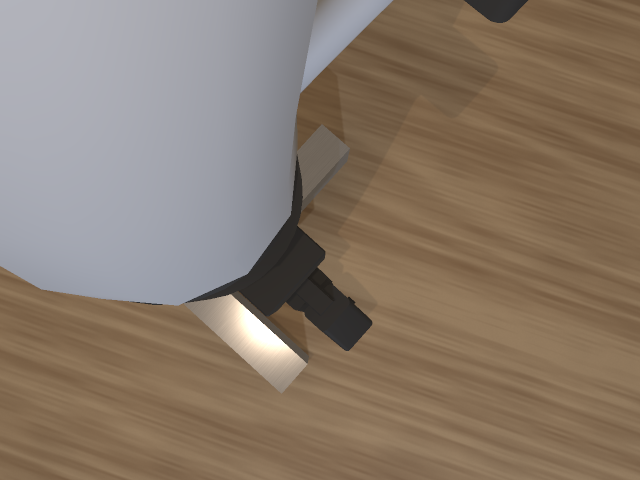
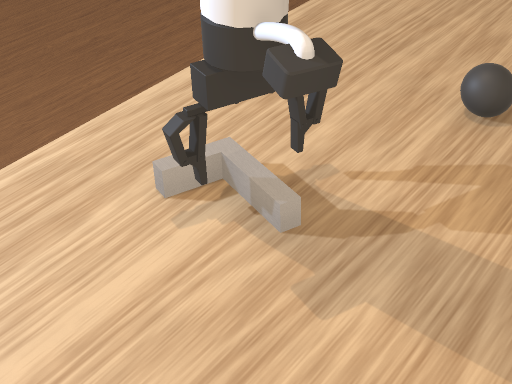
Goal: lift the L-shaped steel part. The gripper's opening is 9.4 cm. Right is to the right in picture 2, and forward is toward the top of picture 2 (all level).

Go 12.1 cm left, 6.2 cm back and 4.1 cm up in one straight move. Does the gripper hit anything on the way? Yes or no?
No
